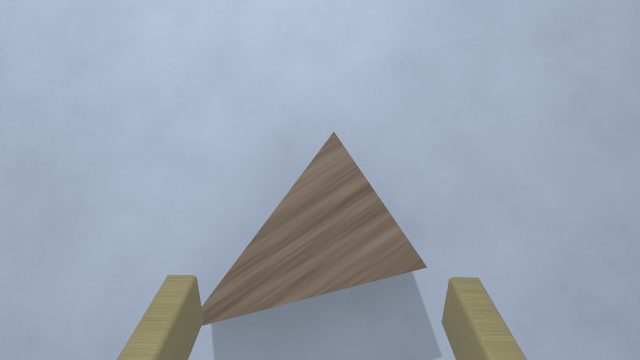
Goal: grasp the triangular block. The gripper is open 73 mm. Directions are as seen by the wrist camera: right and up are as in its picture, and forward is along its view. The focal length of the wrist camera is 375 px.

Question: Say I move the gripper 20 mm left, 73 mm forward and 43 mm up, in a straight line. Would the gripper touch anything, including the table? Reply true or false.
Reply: true

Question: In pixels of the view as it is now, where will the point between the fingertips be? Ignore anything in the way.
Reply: (281, 164)
